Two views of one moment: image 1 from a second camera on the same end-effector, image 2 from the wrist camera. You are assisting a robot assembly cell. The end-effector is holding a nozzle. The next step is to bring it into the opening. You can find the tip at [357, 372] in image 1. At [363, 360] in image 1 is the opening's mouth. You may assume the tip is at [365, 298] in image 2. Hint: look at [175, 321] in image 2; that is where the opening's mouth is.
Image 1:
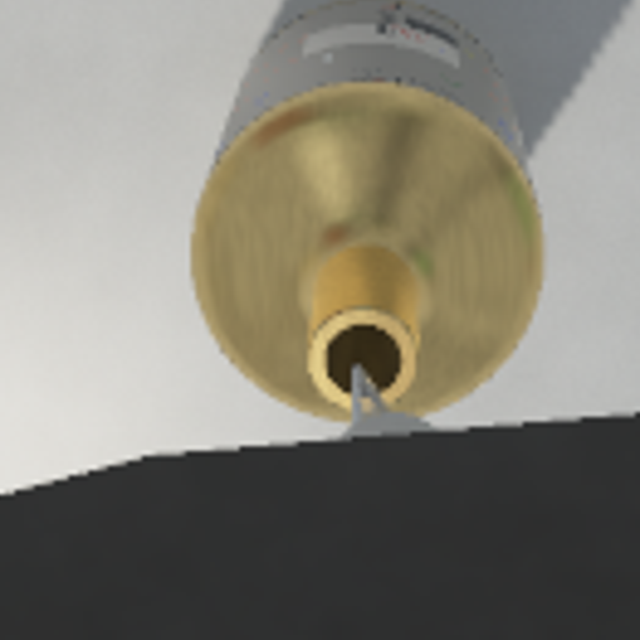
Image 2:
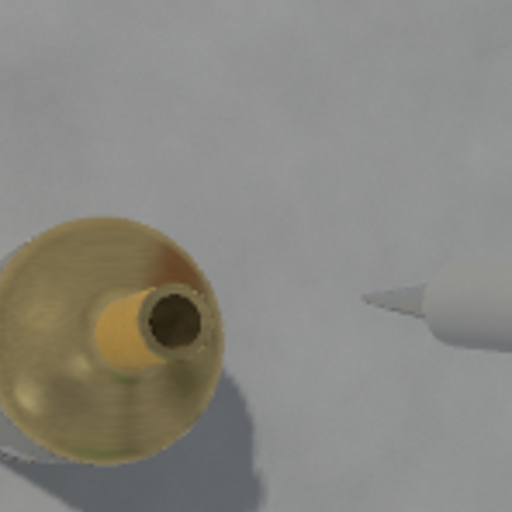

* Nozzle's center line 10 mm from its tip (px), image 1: [368, 406]
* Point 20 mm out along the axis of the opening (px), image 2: [215, 311]

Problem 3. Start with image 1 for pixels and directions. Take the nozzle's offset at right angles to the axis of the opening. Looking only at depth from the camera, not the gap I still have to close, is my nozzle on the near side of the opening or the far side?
It's on the near side.

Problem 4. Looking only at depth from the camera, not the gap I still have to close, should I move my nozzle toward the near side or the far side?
Toward the far side.

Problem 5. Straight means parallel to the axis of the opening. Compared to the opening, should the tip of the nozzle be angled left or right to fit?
Right.
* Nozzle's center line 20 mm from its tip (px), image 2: [433, 302]
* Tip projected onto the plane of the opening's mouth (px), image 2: [252, 324]
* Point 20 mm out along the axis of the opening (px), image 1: [360, 418]
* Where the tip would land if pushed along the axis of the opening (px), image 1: [363, 247]

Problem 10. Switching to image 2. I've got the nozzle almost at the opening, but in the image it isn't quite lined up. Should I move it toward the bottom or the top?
top

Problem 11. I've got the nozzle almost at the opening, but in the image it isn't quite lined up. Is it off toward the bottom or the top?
bottom
